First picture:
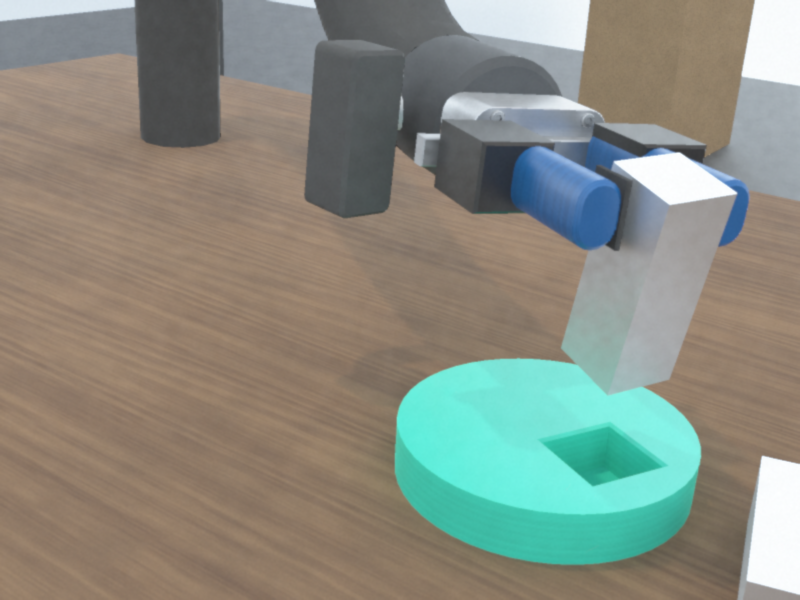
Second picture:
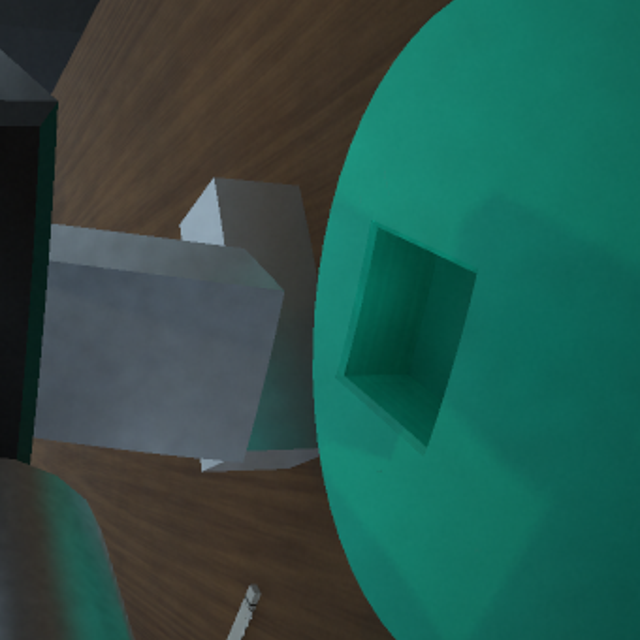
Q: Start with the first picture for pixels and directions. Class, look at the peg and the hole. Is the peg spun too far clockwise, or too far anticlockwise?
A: anticlockwise
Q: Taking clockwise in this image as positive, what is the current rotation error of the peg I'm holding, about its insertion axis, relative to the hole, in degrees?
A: -2°
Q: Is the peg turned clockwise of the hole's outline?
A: No.
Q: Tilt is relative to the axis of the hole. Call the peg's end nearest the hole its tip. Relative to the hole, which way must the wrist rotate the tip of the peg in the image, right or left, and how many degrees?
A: Right, 8 degrees
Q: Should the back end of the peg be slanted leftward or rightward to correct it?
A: It should be slanted leftward.
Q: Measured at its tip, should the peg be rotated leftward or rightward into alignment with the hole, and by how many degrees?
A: Rightward, 8°
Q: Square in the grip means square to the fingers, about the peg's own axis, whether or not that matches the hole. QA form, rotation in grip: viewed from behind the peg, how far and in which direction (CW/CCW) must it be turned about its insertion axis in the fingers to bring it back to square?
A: 8° CW
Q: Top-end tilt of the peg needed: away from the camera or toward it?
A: The top end needs tilting 10° away from the camera.
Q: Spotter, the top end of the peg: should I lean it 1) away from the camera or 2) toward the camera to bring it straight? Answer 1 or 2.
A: 1
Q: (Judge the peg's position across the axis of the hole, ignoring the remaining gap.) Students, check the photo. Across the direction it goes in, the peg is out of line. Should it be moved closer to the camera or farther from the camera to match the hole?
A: Closer
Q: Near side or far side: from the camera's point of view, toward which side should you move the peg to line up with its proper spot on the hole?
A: Near side
